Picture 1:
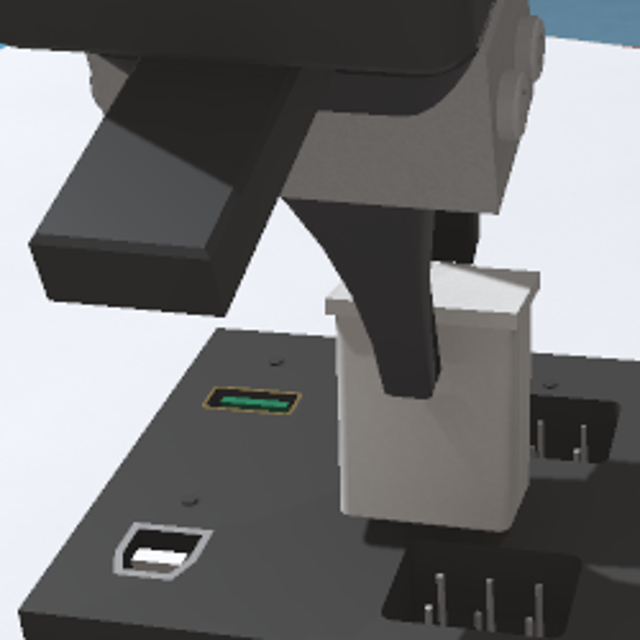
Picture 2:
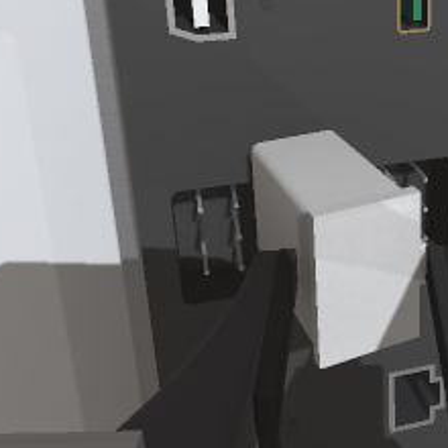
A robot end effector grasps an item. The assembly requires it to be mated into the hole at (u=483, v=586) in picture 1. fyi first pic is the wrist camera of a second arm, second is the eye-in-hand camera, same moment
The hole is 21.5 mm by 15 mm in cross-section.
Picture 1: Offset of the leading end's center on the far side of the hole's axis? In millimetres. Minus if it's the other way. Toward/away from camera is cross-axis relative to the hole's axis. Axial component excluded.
14

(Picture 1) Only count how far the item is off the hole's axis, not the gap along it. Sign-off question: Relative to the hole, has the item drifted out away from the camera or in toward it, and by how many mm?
Out away from the camera, 14 mm

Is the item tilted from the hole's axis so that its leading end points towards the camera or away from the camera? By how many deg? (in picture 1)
towards, 9 deg

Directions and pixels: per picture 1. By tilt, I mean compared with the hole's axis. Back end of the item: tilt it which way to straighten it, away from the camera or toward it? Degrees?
Toward the camera, 9°

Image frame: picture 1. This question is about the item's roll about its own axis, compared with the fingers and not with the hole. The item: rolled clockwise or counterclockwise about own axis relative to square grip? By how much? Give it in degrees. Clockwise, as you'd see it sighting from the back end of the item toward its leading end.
0 deg

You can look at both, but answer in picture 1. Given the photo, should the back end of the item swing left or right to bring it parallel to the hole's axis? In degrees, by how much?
left, 3 deg

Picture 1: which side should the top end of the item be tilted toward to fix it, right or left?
left

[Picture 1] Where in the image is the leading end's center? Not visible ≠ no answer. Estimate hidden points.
(436, 498)

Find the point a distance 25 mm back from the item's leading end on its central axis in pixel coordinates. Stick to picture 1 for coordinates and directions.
(435, 308)

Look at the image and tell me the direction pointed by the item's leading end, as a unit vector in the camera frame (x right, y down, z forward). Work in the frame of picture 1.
[-0.01, 0.94, 0.33]

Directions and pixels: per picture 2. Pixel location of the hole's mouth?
(222, 244)

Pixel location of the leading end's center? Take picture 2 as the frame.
(296, 194)

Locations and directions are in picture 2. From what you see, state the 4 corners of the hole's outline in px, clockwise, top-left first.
(169, 192), (262, 180), (270, 291), (182, 306)

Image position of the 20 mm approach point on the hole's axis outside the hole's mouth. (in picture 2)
(232, 313)

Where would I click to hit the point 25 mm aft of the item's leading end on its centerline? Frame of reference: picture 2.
(360, 269)

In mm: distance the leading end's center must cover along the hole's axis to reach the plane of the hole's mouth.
2 mm

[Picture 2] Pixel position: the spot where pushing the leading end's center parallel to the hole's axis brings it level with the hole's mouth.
(294, 188)

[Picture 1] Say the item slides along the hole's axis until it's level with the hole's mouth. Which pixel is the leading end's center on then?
(437, 513)

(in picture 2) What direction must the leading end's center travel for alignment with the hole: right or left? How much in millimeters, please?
left, 14 mm

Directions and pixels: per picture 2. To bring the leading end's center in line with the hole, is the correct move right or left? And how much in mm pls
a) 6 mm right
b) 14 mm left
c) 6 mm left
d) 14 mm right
b
